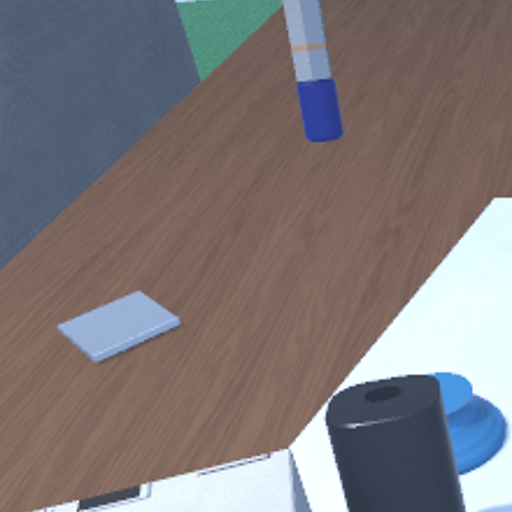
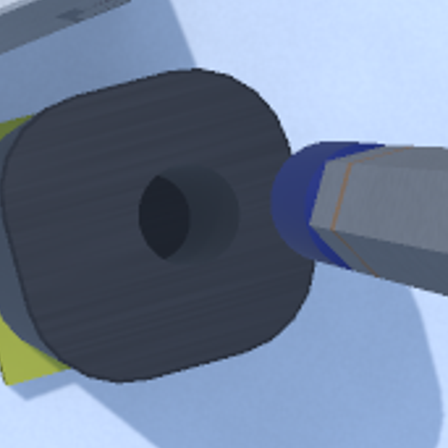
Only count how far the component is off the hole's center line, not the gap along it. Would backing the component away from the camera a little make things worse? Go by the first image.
Yes
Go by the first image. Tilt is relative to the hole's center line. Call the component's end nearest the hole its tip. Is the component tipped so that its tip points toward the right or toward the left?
Its tip points toward the left.
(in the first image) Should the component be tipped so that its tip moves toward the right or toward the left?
Its tip should move toward the right.
